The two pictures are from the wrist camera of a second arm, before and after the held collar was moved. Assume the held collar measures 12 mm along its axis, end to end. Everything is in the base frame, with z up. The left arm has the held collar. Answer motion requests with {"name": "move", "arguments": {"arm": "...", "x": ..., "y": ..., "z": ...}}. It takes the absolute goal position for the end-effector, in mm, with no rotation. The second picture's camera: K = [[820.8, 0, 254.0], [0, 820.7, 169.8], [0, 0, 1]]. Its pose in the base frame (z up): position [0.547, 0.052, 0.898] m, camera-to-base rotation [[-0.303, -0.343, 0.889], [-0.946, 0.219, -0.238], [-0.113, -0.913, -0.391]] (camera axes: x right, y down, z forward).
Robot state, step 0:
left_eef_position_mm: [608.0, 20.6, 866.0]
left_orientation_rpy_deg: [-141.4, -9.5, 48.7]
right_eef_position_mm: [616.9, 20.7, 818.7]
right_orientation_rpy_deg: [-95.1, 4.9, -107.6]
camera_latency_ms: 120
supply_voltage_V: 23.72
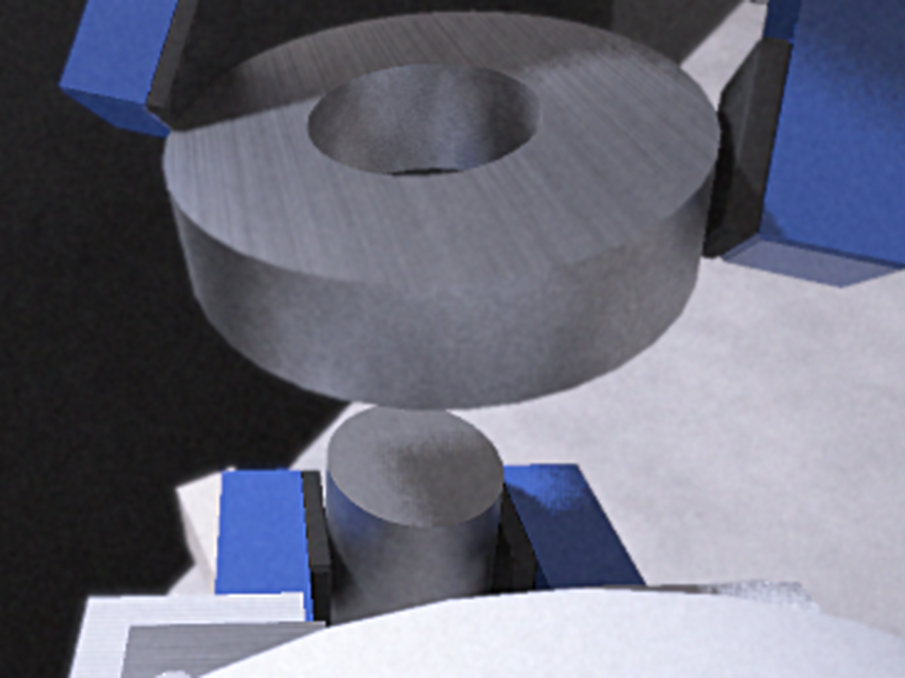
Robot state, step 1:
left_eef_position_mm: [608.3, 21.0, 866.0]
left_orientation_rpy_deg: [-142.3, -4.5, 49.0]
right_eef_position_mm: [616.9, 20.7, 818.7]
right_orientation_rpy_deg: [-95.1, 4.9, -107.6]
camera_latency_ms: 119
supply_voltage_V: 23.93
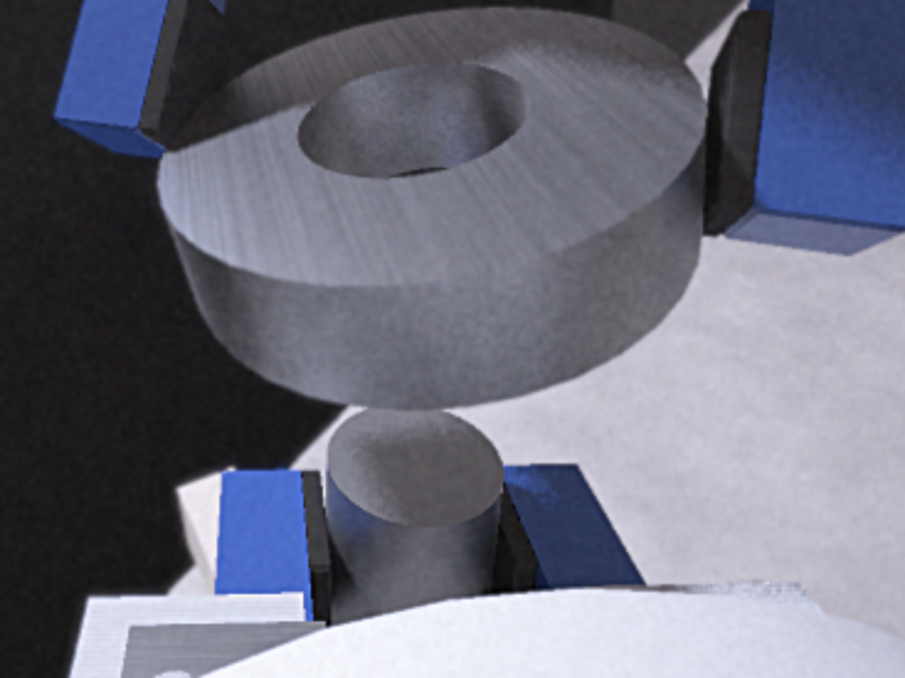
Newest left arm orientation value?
[-142.3, -4.5, 49.0]

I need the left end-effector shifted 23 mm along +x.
{"name": "move", "arguments": {"arm": "left", "x": 631.3, "y": 21.0, "z": 866.0}}

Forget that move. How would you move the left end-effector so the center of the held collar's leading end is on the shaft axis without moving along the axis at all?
{"name": "move", "arguments": {"arm": "left", "x": 607.6, "y": 21.2, "z": 866.0}}
